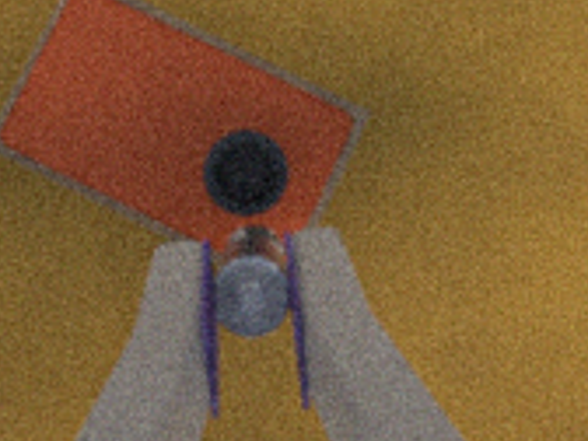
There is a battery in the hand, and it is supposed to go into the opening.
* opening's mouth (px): (245, 172)
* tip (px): (254, 255)
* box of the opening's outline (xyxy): [216, 143, 275, 202]
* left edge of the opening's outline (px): (216, 172)
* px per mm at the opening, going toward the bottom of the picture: 3.9
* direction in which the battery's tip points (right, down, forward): [0.00, 0.08, 1.00]
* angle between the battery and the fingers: 23°
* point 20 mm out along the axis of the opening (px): (244, 174)
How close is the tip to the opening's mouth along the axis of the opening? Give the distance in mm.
Hard to tell when looking along the axis: roughly 5 to 30 mm. A side view would settle it.
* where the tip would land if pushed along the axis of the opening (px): (254, 246)
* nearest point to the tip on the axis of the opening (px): (244, 174)
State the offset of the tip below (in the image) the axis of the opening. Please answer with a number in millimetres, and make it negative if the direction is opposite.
18.8
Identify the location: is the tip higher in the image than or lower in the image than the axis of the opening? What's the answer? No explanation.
lower
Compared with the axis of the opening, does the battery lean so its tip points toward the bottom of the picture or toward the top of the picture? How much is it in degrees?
2° up
